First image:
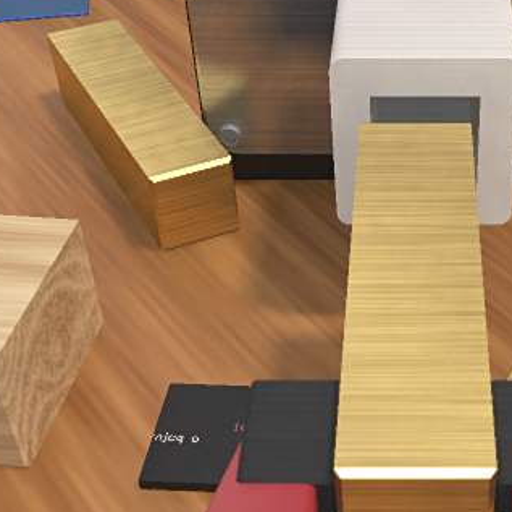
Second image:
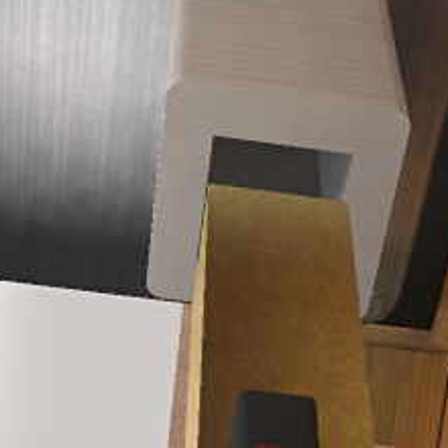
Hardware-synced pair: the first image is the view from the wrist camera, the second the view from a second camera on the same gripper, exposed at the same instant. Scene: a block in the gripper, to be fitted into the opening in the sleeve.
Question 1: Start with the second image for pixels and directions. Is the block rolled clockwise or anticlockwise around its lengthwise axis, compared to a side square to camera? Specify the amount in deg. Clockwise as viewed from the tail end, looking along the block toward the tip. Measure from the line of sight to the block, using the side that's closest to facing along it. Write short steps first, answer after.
Across its tip, its midline runs from (206, 244) to (329, 259)
Square to the camera, that would run from (206, 253) to (330, 250)
So it's rolled about 10° clockwise
Answer: Clockwise, 10°

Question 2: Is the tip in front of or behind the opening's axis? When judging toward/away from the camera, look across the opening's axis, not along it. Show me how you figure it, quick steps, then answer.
The second image: tip at (268, 252), opening at (272, 209)
The first image: tip at (415, 169), opening at (424, 146)
Let g be the gap along the axis, d the offset away from the second image's camera, and s the offset to the right in the second image
s ≈ -0.7 mm
In the second image it looks 5.3 mm out along the axis: 0.47 g + 0.88 d = 5.3
In the first image it looks -1.6 mm across the axis (right is positive): -0.99 d + 0.16 s = -1.6
Solving: g = 8.5 mm, d = 1.5 mm
Answer: Behind

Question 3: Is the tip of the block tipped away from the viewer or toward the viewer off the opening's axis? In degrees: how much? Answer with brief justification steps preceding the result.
If it were straight, the block would be seen about 30° from end-on
It's seen about 30° from end-on
Its tail end leans 30 - 30 = 0°
Answer: 0°
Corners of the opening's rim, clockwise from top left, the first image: (369, 96), (480, 96), (476, 193), (372, 193)
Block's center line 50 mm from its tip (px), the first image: (415, 370)
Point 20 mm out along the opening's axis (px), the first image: (425, 211)
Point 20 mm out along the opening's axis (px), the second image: (275, 289)
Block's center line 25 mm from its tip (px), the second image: (270, 363)
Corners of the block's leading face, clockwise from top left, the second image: (214, 187), (340, 203), (318, 312), (199, 297)
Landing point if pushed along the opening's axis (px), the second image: (267, 219)
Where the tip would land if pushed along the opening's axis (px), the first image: (415, 143)

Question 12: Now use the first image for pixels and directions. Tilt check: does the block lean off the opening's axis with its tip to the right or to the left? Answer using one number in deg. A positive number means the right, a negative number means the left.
0
